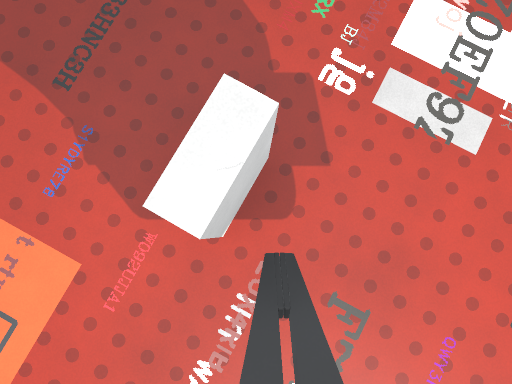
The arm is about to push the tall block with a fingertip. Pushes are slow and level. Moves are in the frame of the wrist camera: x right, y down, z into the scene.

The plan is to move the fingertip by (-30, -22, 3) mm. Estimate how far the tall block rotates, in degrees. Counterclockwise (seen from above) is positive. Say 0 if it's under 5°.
-37

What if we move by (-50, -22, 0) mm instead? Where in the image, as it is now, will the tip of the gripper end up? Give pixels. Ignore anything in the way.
(151, 199)

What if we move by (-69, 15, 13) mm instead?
(115, 284)

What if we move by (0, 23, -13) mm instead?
(281, 330)

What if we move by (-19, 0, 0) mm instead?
(231, 257)

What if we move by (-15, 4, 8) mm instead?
(242, 262)
